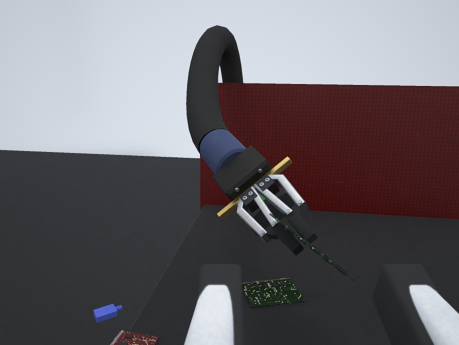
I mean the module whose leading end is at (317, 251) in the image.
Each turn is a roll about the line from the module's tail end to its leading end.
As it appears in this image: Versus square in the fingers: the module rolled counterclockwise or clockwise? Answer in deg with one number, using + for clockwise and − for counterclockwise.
-13

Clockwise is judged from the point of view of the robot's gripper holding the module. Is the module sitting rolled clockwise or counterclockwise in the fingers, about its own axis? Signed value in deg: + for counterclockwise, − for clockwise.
-13
